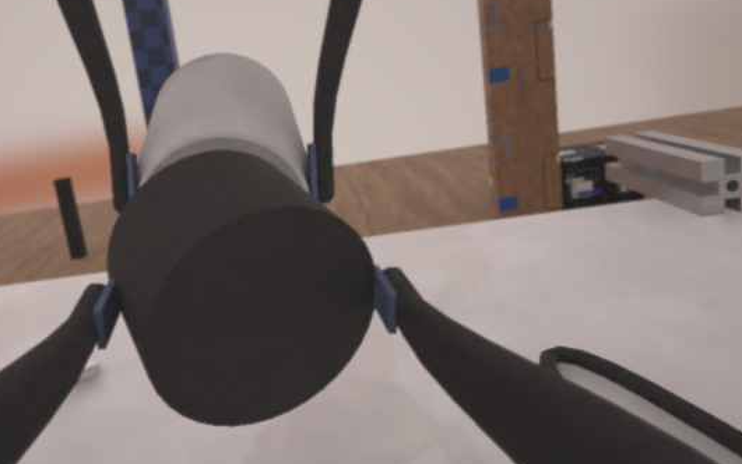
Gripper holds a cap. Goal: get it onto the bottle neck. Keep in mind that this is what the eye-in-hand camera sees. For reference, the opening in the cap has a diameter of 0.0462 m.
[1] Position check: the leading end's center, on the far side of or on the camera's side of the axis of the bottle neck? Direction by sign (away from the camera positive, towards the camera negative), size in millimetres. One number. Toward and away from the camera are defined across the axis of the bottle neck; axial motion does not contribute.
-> 1.6
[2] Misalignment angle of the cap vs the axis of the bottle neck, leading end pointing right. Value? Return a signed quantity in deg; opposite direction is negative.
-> -21
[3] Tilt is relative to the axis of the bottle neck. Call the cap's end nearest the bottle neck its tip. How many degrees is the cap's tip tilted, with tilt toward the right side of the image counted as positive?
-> -21°
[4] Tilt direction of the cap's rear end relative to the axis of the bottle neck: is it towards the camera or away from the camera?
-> Towards
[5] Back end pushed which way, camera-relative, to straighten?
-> Away from the camera.
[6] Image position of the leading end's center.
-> (211, 249)
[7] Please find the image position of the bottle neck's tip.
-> (223, 217)
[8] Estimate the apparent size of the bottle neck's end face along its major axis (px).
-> 170
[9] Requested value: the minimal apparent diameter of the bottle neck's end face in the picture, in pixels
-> 150
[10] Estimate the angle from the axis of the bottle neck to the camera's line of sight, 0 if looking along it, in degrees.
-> 28
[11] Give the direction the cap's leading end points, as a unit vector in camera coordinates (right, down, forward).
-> [-0.37, -0.40, 0.84]
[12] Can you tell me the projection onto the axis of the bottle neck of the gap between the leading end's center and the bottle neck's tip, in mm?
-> 13.3
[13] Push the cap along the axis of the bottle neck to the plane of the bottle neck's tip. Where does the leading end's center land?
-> (212, 223)
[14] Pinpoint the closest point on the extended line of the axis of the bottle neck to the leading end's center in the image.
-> (223, 244)
